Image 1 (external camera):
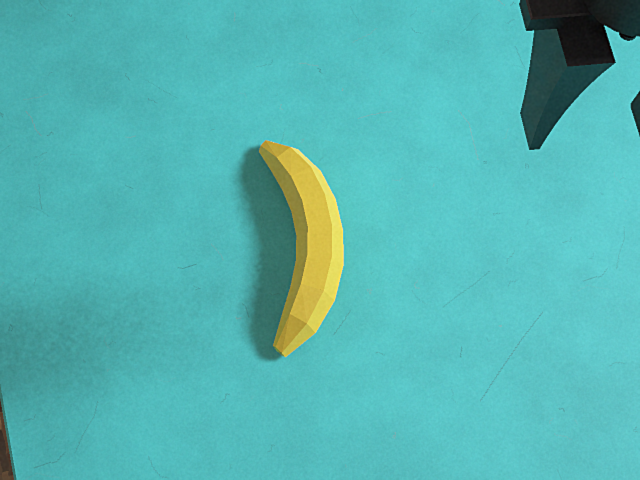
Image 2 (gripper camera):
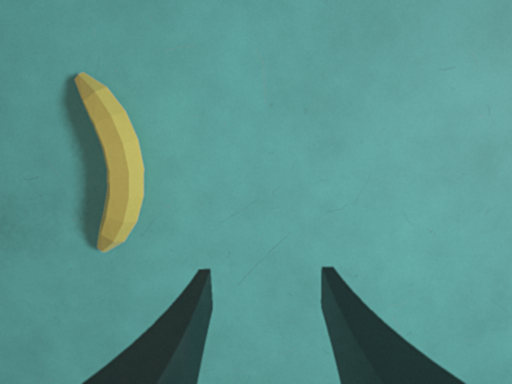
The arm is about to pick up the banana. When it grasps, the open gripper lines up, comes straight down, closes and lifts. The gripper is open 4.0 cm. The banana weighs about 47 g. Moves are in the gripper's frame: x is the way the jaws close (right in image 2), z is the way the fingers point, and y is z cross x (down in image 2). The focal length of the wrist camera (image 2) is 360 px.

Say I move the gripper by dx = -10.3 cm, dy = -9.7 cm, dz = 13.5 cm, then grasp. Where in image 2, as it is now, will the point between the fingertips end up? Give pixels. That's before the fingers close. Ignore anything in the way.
(107, 59)

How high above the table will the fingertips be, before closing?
1.3 cm

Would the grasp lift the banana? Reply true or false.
false

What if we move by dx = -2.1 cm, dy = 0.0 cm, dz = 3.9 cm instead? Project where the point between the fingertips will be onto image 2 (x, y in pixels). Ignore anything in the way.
(220, 246)

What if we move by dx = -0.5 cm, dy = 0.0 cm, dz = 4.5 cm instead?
(255, 241)

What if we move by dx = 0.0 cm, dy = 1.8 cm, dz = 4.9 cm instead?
(265, 271)
